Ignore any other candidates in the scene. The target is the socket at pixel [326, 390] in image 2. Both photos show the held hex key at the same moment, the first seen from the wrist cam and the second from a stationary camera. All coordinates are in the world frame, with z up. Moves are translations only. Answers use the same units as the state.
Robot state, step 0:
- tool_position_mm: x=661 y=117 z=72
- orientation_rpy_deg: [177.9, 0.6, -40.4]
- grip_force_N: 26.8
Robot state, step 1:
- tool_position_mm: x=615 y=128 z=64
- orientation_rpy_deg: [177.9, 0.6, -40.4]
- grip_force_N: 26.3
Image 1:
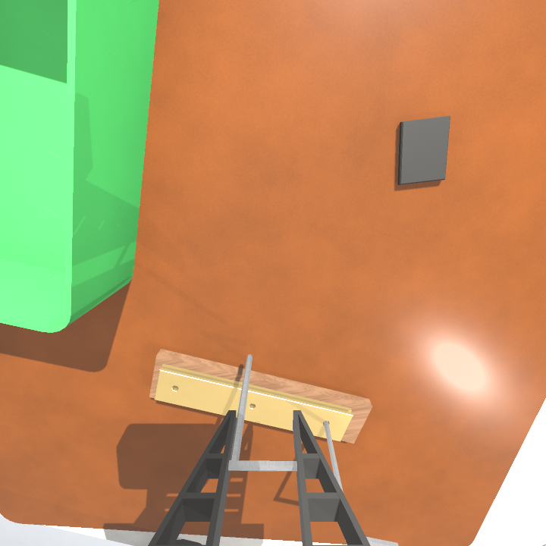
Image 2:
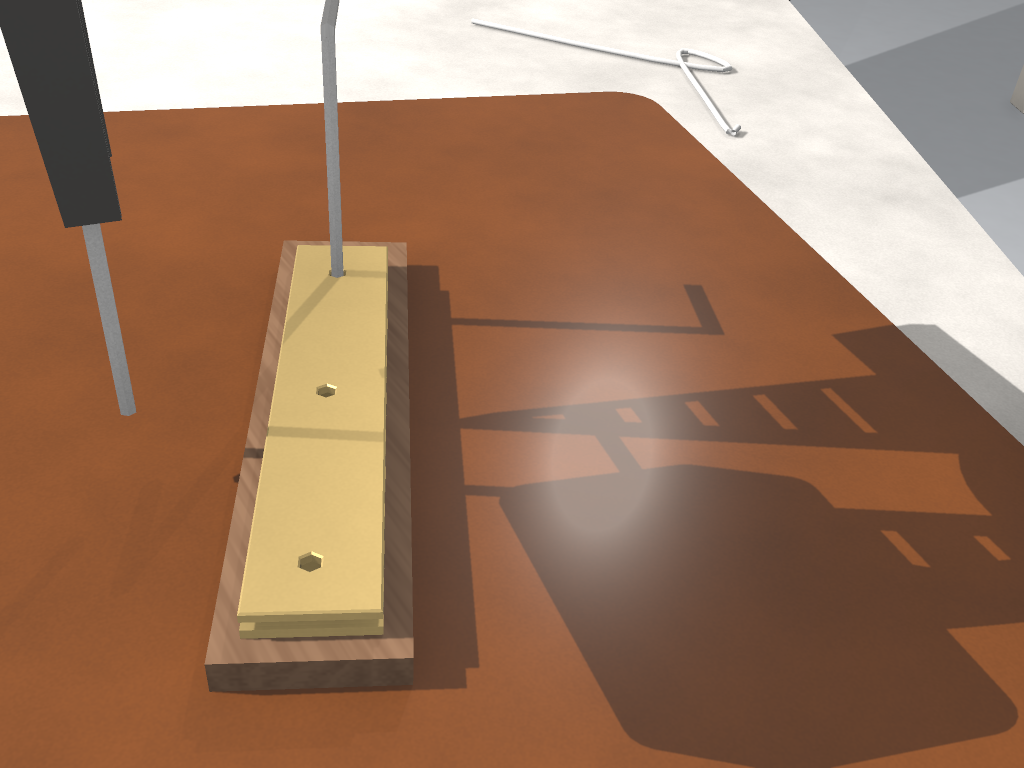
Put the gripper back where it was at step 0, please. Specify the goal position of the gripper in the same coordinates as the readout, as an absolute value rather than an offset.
x=661 y=117 z=72

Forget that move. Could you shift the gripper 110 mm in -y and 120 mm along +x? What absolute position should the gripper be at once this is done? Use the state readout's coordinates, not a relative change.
x=735 y=18 z=64
